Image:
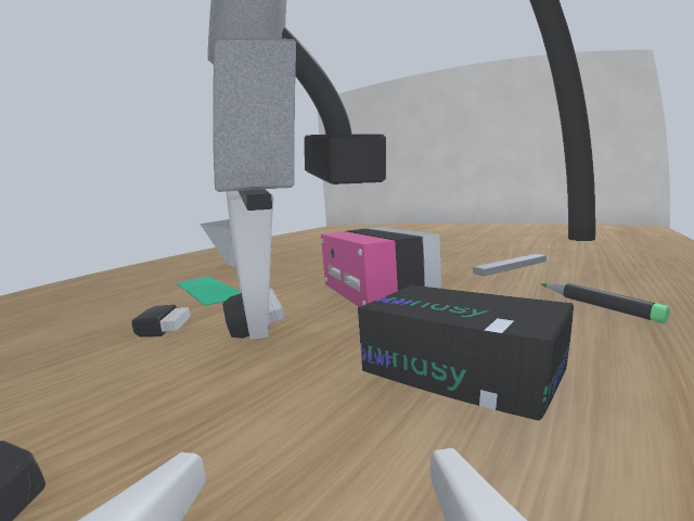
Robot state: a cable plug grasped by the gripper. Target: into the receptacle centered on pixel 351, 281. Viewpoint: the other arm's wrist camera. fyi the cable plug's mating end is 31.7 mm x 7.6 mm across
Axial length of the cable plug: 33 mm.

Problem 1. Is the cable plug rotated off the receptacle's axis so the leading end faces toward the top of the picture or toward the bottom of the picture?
Up
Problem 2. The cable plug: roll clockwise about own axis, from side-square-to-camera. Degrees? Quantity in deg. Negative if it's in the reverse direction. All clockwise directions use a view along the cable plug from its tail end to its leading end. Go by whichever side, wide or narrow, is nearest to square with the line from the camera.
26
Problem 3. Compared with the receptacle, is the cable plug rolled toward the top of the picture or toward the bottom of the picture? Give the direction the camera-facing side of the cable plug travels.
Down
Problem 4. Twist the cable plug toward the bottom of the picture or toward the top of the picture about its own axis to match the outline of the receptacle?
Up
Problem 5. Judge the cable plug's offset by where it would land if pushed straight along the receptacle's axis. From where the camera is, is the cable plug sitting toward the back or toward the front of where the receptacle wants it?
front
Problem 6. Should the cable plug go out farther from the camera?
Yes
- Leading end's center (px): (278, 302)
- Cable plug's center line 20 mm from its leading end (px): (247, 312)
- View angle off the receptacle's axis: 71°
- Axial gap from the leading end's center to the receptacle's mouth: 57.5 mm
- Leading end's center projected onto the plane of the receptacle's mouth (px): (364, 287)
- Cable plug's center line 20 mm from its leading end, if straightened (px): (246, 307)
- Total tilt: 10°
